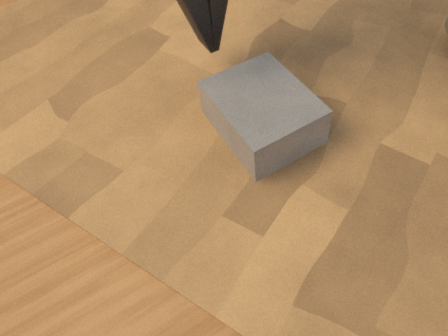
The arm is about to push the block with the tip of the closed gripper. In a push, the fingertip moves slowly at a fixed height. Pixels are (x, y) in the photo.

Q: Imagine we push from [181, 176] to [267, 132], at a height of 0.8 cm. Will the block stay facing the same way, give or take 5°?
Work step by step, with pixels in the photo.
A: In the photo, it goes mostly right.
The center of mass is at [262, 112]. Projected to the push's height, it's at [262, 117].
The push's line passes below the center of mass.
Pushing right, below the center of mass, turns it counterclockwise.
Answer: No.
